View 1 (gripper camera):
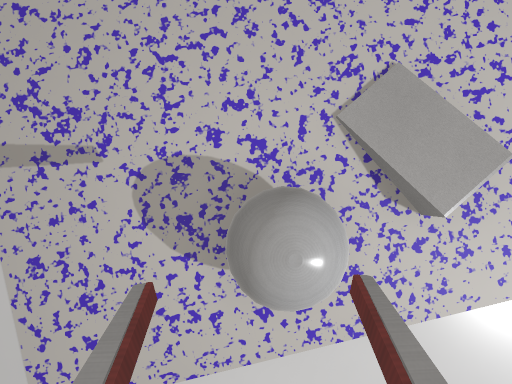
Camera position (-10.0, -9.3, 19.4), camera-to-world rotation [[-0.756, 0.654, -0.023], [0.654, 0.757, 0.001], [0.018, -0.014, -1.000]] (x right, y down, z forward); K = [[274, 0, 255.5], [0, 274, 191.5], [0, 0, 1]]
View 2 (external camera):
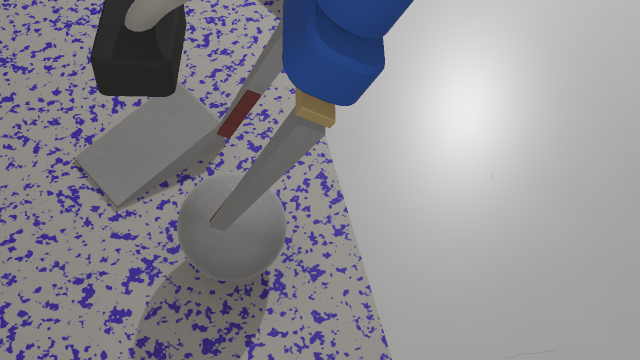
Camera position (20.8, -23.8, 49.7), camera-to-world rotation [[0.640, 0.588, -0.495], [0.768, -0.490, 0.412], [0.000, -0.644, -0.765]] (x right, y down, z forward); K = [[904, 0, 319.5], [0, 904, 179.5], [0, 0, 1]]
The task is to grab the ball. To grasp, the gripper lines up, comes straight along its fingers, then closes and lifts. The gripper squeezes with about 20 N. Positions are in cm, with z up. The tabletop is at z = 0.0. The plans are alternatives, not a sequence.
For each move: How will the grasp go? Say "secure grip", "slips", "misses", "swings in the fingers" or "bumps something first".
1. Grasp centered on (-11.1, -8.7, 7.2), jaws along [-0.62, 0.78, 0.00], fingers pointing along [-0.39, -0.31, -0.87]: misses
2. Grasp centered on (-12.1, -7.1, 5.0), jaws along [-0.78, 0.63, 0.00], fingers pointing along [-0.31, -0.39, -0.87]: bumps something first
